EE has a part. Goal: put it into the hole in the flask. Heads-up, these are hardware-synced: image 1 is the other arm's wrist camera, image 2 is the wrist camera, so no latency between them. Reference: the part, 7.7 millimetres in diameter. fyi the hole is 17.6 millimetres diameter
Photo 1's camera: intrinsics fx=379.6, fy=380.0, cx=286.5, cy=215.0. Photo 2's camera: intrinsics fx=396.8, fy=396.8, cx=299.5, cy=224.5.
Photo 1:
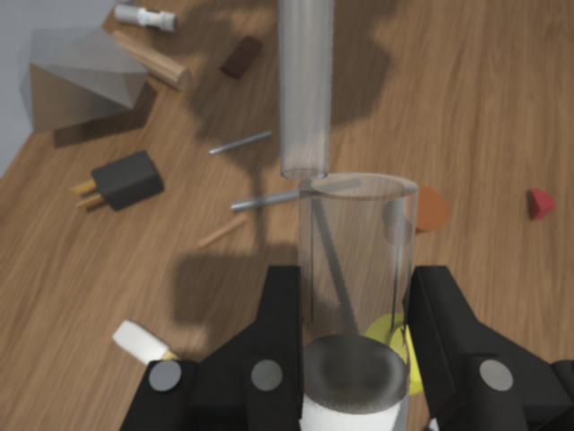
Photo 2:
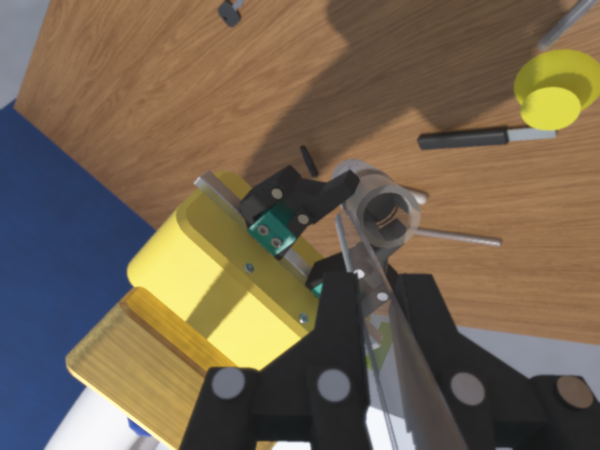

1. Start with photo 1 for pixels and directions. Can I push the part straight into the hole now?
Not yet. Move the part 9.1 mm right and 12.1 mm away from the camera. Then guide it straight in.
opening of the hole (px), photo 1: (356, 184)
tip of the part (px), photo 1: (304, 174)
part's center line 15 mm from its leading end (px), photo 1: (305, 75)
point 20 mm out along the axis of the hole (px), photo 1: (360, 73)
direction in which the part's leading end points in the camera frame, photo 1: [0.00, 0.94, 0.34]
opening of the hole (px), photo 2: (388, 217)
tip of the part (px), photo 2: (346, 220)
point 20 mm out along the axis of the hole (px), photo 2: (401, 231)
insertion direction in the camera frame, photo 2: [0.01, -0.24, 0.97]
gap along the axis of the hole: 4.6 mm
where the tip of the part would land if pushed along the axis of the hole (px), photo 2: (344, 217)
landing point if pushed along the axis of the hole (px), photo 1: (304, 201)
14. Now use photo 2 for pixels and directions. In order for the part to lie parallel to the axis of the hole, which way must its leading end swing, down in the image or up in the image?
down
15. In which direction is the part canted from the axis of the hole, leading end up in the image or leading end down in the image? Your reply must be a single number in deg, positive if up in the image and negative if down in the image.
2
